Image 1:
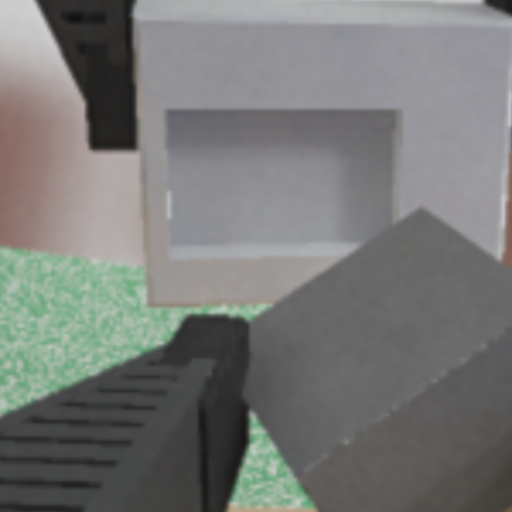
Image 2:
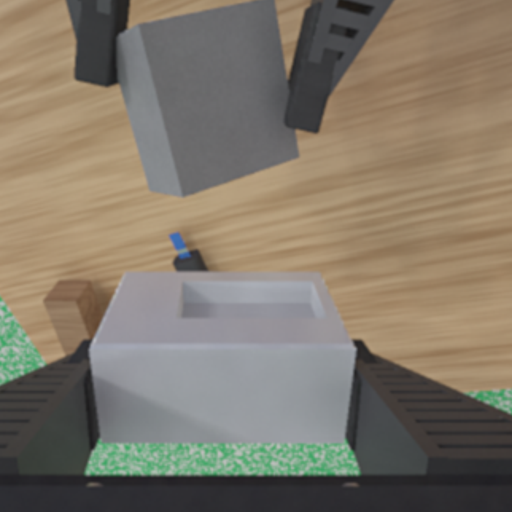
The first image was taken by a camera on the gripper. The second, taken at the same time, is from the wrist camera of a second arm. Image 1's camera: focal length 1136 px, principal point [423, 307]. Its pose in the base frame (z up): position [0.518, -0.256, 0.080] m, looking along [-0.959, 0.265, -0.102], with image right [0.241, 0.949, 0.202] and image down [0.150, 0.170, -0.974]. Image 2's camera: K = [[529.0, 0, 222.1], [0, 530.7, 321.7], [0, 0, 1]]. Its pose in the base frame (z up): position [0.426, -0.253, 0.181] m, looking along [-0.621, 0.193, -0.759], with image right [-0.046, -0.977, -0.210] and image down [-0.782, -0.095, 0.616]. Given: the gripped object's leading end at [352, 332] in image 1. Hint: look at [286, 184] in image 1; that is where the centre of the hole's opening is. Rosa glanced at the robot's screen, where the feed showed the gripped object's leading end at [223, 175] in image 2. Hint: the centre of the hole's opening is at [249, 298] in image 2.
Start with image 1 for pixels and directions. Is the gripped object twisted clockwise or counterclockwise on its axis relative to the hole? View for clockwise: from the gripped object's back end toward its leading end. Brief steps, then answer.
Across its leading end, its midline runs from [249, 402] to [451, 265]
Matched to the hole, that would run from [232, 348] to [462, 318]
So it's rolled about 30° counterclockwise
Final answer: counterclockwise

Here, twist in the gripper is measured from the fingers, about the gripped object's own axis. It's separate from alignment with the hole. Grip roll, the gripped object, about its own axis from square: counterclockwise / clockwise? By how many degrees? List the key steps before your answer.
Across its leading end, its midline runs from [249, 402] to [451, 265]
Square in the fingers, that would run from [232, 349] to [462, 318]
So it's rolled about 29° counterclockwise
Final answer: counterclockwise, 29°

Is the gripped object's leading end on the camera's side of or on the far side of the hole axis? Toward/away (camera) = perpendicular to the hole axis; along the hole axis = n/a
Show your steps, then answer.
Image 1: leading end at [352, 332], hole at [286, 184]
Image 2: leading end at [223, 175], hole at [249, 298]
Let g be the gap along the axis, d the offset away from image 1's camera, and s the offset to the right in image 1
s ≈ 2.2 mm
In image 1 it looks 21.0 mm out along the axis: 0.27 g + 0.96 d - 0.02 s = 21.0
In image 2 it looks 30.1 mm out along the axis: 0.92 g + 0.37 d - 0.14 s = 30.1
Solving: g = 27.3 mm, d = 14.2 mm
Final answer: far side

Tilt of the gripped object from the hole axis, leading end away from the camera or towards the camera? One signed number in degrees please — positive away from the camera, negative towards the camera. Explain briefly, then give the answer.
Leading end at [352, 332]
30 mm back along its center line: [448, 435]
If it were straight, that would be at [389, 438]
The difference has a component of 20.2 px away from the camera
At about 8.06 px/mm, that's 20.2 / 8.06 = 2.5 mm
Its back end leans asin(2.5 / 30) = 5° that way, so its leading end points towards the camera
Final answer: -5

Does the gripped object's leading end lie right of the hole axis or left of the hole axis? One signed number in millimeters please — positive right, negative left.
2.2

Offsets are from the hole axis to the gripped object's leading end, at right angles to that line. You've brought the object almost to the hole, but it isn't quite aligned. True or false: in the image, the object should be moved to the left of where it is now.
True

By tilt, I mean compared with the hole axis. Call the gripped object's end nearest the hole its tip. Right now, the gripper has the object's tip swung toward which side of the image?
Left

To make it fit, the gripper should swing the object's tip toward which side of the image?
Right

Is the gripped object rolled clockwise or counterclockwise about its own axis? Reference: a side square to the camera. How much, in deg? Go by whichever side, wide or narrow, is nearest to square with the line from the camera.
clockwise, 11°

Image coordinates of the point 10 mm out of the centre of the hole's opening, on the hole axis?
[291, 202]

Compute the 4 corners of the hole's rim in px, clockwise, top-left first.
[163, 108], [403, 109], [398, 253], [169, 258]

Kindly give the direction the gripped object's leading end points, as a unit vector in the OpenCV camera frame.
[-0.40, -0.36, 0.84]

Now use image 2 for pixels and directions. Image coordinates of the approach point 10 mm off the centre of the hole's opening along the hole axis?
[250, 259]

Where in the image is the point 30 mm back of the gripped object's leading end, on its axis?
[193, 40]

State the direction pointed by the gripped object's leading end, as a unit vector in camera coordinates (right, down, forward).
[0.22, 0.88, 0.42]

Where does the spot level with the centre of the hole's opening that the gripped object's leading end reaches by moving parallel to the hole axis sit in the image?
[223, 279]

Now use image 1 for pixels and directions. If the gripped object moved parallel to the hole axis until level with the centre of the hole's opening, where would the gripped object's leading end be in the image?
[328, 265]
